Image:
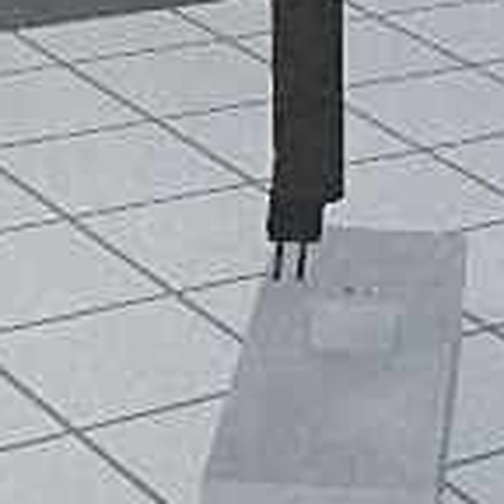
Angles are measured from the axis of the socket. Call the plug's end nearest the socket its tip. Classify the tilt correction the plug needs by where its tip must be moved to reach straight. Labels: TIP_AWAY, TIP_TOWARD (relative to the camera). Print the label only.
TIP_TOWARD

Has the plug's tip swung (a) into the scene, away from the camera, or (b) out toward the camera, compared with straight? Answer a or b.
a

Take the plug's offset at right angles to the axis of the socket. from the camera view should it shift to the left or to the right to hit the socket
to the right

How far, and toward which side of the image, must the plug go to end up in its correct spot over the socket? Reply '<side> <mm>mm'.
right 11mm

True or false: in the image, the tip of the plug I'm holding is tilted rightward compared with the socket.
False

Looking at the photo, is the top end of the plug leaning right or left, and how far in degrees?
Right, 4.6°
